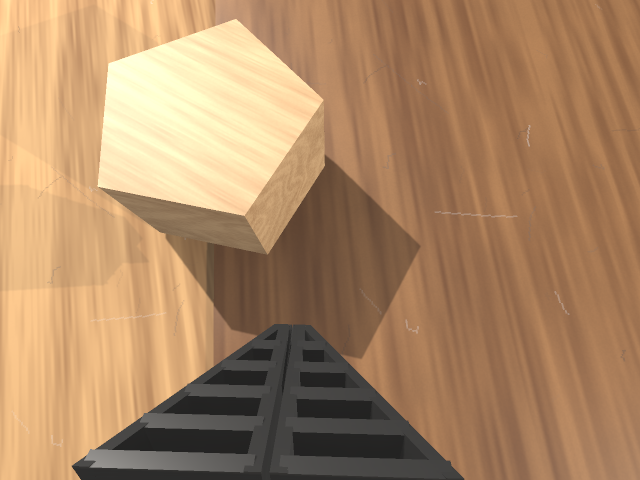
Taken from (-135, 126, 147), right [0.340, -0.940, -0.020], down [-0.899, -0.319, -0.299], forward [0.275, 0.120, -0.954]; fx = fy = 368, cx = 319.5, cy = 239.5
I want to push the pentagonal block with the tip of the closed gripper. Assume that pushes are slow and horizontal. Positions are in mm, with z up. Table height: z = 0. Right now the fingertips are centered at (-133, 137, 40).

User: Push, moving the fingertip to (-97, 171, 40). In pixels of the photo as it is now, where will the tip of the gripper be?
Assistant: (235, 188)

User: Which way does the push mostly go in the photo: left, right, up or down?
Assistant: up

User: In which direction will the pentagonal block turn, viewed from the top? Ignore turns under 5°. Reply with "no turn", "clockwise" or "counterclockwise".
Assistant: no turn

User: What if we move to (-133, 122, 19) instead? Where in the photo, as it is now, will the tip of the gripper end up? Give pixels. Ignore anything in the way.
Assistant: (341, 352)

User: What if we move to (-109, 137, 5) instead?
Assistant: (322, 278)

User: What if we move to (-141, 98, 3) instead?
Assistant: (394, 399)

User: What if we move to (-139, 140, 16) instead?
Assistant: (285, 352)
